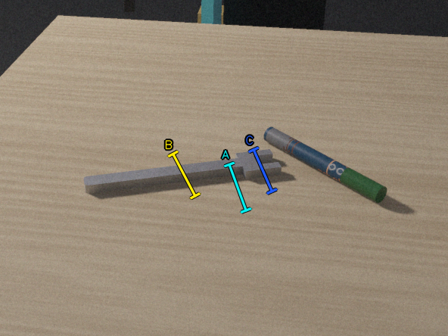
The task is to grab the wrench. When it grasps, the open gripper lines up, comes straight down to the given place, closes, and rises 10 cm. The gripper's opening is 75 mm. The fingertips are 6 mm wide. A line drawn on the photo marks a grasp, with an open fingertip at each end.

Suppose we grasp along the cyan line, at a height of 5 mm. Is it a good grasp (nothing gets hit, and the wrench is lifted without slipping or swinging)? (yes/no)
no
